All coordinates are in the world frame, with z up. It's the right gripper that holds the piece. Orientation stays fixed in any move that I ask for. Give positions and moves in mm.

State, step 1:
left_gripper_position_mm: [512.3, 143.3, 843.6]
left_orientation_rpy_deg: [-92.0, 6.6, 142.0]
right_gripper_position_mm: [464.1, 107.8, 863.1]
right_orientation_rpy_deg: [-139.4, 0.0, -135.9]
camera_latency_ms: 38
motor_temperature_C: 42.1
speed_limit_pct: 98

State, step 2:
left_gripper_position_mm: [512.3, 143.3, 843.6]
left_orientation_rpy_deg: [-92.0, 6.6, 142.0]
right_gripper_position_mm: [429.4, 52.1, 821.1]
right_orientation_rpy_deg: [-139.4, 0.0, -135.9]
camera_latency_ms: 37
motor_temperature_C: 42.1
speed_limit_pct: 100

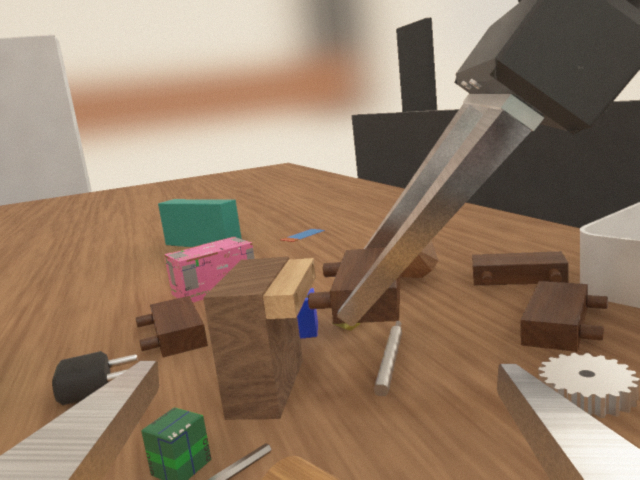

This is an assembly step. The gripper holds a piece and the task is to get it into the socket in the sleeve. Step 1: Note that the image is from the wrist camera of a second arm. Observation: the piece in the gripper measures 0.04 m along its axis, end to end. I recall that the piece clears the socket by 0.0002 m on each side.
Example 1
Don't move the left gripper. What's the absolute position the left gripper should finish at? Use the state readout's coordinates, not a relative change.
[512.3, 143.3, 843.6]
